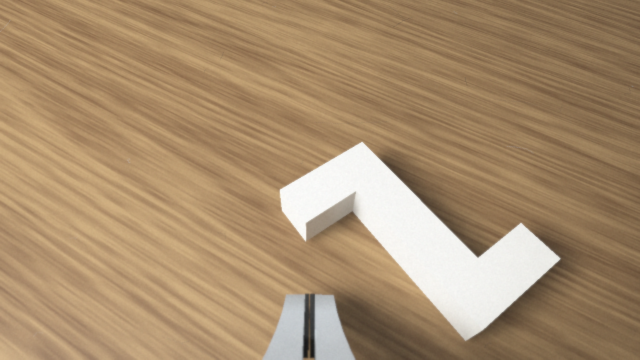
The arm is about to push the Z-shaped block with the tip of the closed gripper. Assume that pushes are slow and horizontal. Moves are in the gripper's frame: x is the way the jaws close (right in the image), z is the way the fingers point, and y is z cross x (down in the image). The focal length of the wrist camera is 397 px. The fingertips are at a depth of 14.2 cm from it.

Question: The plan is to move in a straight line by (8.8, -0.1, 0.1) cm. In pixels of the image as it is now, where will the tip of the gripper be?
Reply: (551, 299)

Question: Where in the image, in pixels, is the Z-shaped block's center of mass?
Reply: (409, 232)

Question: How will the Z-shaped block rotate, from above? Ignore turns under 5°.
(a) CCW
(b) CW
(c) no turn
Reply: a
